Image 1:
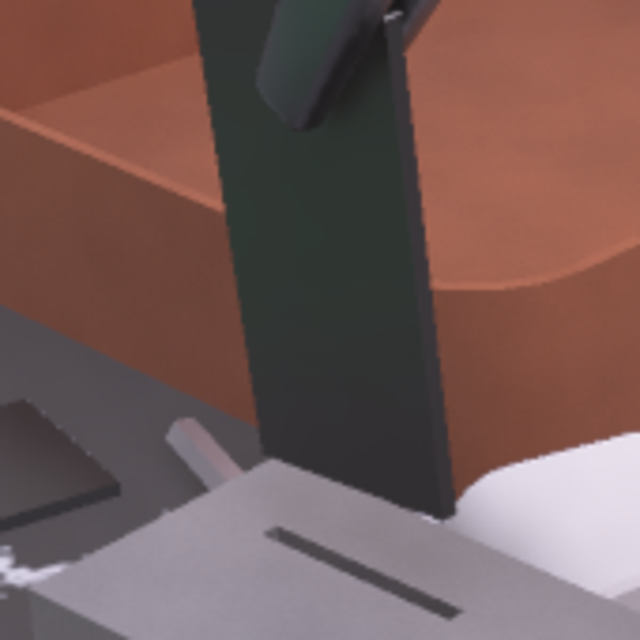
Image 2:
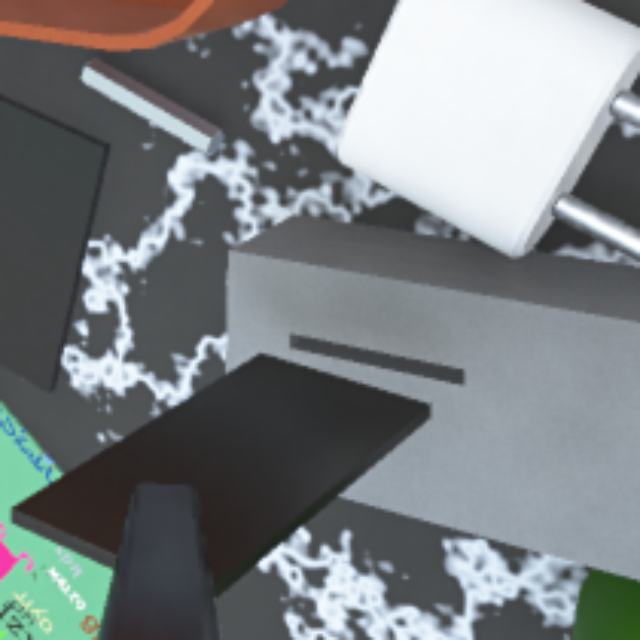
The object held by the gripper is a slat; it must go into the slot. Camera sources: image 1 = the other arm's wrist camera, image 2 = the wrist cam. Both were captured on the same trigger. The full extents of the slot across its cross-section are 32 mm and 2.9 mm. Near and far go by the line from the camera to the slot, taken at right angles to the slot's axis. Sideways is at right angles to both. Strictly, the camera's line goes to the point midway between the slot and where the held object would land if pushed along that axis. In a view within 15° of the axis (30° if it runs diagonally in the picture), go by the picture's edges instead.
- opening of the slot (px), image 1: (361, 571)
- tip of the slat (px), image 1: (357, 485)
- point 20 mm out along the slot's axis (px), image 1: (356, 436)
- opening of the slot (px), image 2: (373, 358)
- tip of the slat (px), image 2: (342, 383)
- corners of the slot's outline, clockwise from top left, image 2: (289, 333), (465, 369), (463, 385), (289, 348)
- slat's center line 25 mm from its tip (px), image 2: (261, 441)
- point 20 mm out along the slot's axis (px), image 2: (325, 399)
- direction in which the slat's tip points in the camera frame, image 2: [0.63, -0.31, 0.71]
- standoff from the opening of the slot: 13 mm
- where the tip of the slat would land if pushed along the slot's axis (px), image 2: (373, 357)
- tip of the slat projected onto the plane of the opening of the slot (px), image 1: (361, 571)
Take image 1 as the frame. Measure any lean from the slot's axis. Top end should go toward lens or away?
toward
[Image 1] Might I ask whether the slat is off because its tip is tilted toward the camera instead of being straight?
Yes
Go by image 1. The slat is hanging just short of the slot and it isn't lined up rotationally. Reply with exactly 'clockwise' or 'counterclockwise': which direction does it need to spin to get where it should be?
counterclockwise
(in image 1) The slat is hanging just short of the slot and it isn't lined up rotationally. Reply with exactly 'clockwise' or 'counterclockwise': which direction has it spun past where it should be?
clockwise
